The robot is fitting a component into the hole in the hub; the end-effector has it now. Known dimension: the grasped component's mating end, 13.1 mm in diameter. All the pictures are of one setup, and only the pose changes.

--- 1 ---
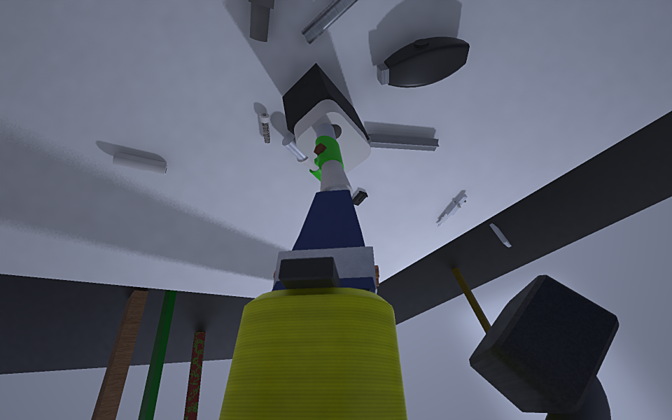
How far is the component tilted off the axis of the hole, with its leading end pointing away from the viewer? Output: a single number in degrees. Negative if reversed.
-3.0
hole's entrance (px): (332, 132)

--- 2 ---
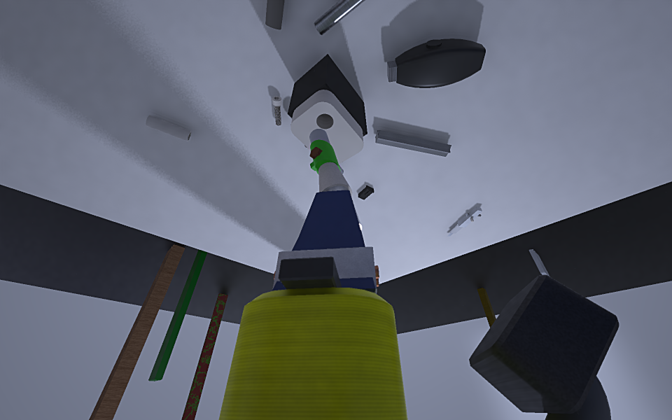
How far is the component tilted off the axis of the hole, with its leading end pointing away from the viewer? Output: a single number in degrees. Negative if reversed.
2.1
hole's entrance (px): (325, 121)

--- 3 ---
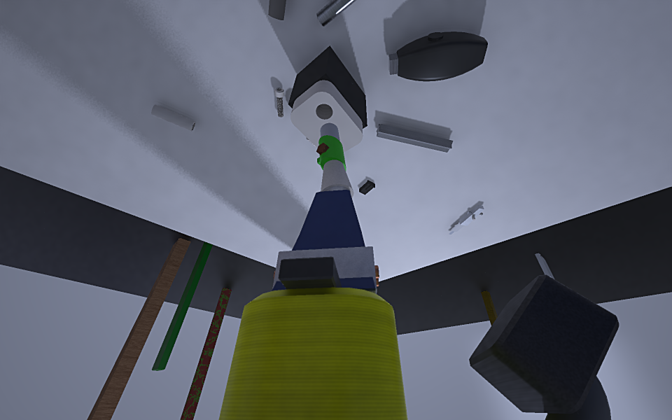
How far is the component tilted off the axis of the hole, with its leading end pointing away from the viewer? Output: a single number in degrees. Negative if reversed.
-1.6
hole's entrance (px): (324, 111)

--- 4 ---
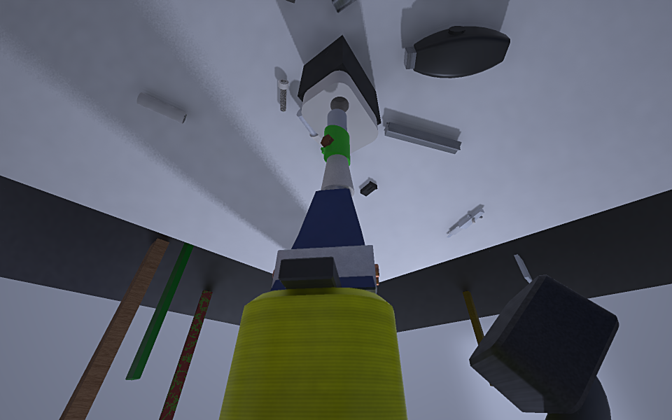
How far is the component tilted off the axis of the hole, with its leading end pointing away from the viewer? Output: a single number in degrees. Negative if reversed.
-12.7
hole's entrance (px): (339, 105)
